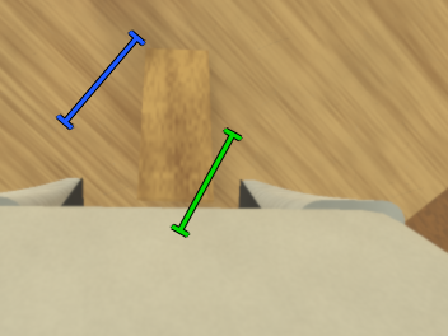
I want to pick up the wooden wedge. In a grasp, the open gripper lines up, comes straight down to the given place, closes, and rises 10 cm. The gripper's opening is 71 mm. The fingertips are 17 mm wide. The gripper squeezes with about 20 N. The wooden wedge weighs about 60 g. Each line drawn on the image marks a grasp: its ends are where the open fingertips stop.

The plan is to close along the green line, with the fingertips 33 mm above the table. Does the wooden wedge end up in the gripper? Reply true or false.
false
